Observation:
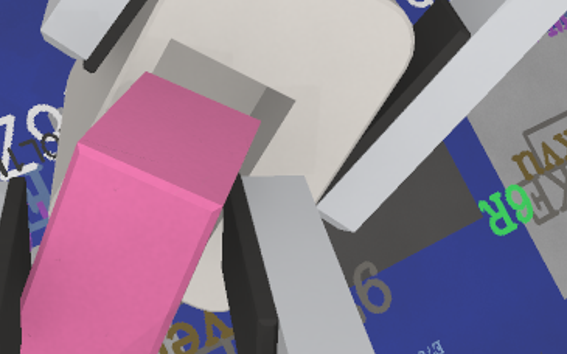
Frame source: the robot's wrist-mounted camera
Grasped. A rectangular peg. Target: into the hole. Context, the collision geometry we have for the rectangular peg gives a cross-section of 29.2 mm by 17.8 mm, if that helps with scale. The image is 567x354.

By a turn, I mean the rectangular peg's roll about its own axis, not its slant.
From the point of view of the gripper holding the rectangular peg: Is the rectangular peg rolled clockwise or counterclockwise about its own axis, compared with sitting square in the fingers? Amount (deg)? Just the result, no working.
21.3° clockwise
